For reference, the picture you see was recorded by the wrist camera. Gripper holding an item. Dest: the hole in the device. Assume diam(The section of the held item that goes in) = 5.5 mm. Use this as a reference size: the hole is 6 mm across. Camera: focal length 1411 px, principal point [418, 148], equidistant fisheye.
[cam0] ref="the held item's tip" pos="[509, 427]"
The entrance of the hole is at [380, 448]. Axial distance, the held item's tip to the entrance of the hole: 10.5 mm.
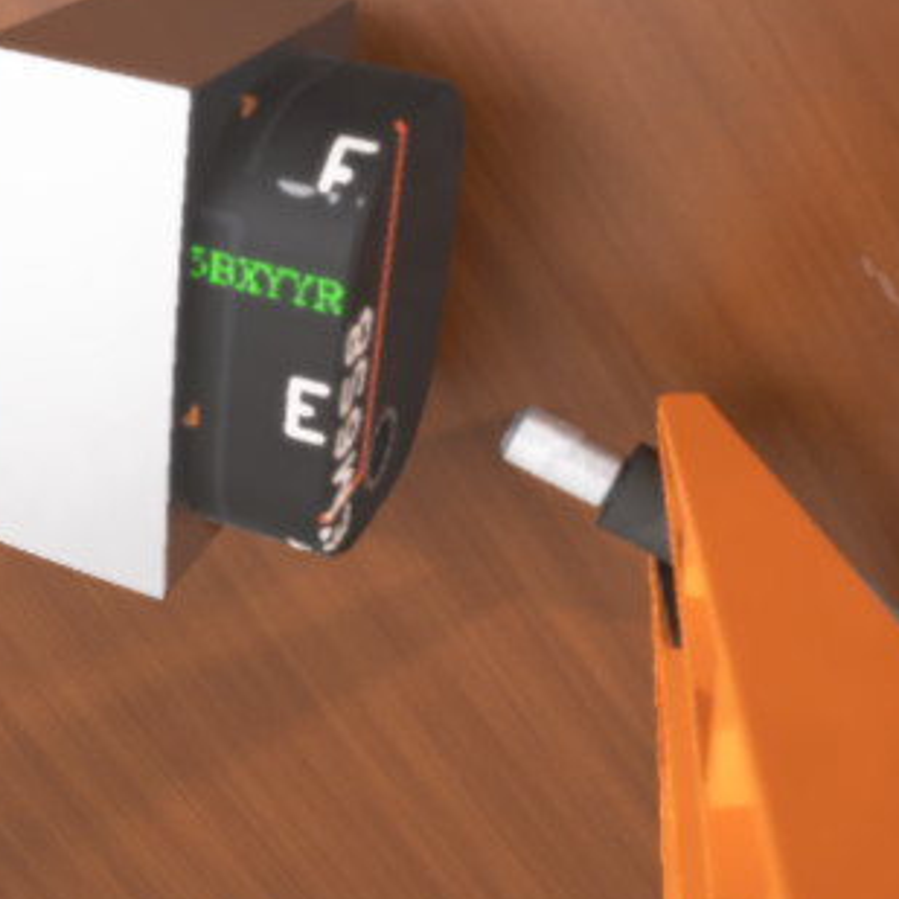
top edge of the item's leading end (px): [519, 408]
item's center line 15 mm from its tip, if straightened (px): [673, 467]

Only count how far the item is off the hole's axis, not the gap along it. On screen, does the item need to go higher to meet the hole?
No
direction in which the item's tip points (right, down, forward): [-0.88, -0.45, 0.15]

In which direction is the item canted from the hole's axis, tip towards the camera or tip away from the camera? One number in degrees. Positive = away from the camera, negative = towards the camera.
-8

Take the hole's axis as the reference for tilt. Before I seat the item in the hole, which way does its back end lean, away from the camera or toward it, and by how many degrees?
Away from the camera, by 8 degrees.
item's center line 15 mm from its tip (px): [658, 503]

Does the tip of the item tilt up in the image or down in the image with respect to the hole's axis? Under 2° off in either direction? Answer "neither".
up

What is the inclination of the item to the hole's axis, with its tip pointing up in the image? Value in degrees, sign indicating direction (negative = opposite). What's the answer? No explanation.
13
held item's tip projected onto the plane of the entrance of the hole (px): [398, 398]
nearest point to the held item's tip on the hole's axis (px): [493, 478]
